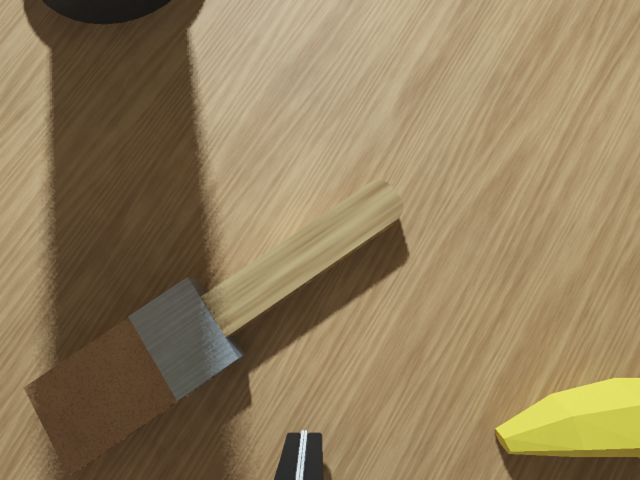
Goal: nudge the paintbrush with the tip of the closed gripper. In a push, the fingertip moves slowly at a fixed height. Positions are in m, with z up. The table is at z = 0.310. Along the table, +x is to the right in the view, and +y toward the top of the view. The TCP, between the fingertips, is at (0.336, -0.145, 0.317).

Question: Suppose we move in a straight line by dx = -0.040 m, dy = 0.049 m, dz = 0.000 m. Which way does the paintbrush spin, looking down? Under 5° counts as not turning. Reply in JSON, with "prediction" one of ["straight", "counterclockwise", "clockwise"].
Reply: {"prediction": "straight"}
